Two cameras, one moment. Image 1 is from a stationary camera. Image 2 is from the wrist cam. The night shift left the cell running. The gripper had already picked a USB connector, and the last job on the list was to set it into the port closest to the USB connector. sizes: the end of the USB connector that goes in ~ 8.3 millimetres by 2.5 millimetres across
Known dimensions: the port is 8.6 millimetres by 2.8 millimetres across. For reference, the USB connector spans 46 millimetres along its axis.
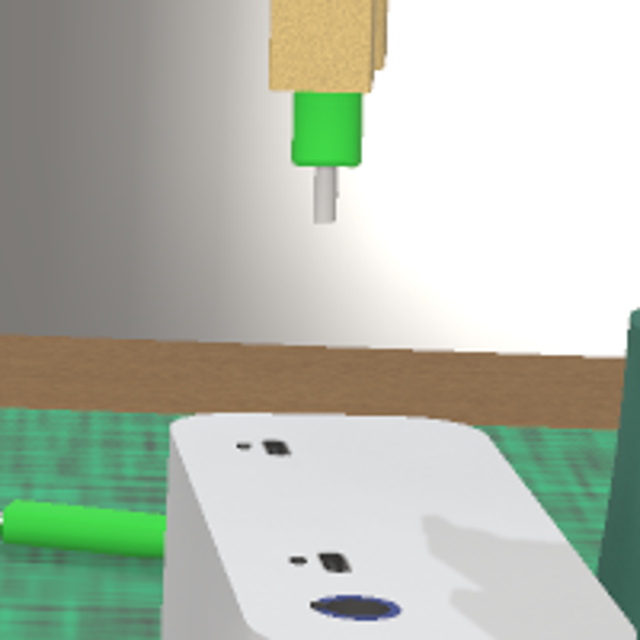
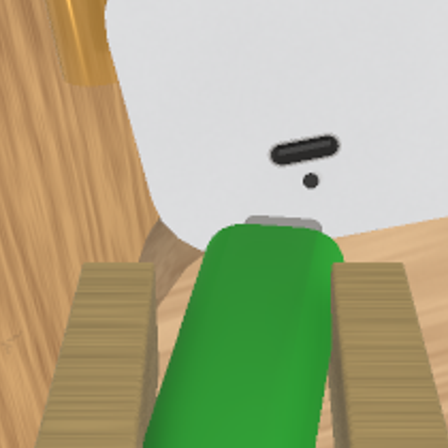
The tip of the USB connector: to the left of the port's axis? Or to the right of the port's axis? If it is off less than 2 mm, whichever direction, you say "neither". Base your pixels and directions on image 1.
right

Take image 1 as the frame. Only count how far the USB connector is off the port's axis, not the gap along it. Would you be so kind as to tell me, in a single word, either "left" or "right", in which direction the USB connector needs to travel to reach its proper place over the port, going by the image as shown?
left

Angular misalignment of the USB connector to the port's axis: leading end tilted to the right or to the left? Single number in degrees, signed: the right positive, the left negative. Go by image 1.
1

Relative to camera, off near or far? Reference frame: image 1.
Far

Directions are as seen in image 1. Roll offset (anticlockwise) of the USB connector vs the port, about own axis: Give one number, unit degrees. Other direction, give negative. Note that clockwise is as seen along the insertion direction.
-12

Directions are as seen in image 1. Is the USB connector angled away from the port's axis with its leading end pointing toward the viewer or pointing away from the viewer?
toward
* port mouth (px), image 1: [276, 448]
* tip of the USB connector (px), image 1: [324, 221]
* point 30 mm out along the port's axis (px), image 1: [288, 216]
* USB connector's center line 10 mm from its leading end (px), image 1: [327, 142]
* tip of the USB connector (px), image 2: [283, 226]
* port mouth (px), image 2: [304, 150]
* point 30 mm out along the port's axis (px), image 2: [313, 266]
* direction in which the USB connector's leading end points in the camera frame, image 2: [0.14, -0.56, 0.82]
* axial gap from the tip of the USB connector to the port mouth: 0.0290 m
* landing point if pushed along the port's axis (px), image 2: [279, 117]
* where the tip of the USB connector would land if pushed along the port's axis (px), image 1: [312, 444]

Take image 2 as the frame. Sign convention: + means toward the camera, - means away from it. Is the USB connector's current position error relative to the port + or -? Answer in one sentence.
The error is +.

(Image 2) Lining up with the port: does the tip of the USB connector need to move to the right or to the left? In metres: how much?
right, 0.0029 m

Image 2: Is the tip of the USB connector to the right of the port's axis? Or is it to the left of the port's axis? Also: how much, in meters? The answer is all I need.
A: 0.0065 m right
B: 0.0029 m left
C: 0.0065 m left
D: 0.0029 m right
B
